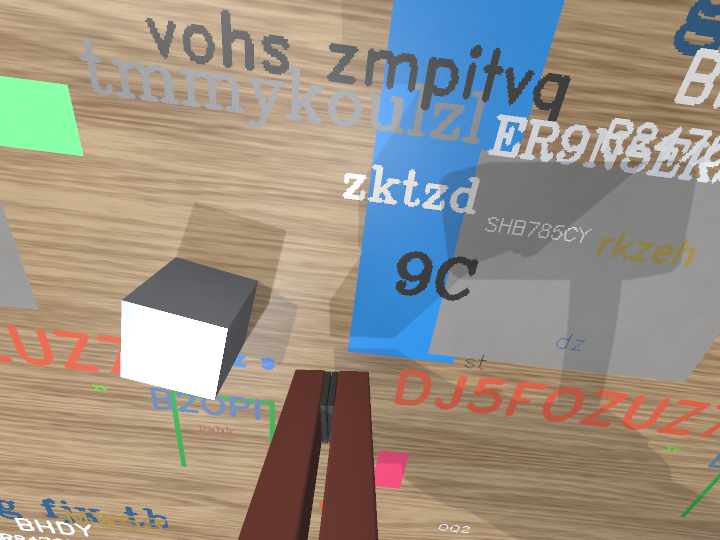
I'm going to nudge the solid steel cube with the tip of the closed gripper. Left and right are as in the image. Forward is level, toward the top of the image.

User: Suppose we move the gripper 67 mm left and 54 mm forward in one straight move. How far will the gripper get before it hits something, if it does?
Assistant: About 22 mm

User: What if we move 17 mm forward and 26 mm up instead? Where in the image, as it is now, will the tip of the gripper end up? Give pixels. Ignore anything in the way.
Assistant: (318, 418)

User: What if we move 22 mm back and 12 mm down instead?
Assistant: (337, 408)

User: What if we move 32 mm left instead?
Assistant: (234, 386)

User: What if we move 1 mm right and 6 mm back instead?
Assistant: (335, 401)

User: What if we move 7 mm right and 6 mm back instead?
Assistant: (353, 403)
